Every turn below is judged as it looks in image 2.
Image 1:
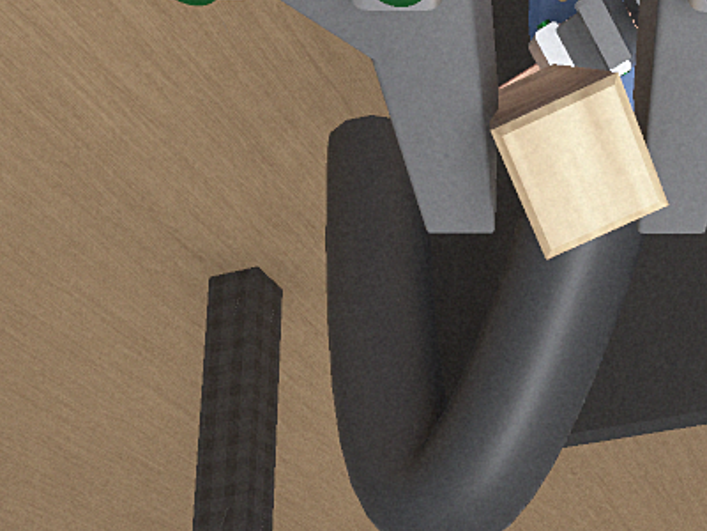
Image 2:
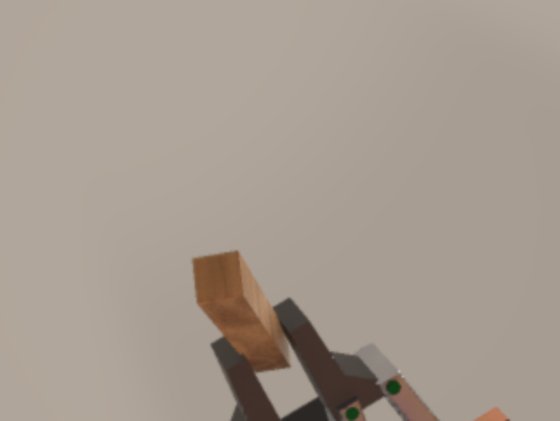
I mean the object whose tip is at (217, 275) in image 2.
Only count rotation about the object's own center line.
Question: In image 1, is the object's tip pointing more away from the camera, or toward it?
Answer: away

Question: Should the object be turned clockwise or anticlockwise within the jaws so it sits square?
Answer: anticlockwise
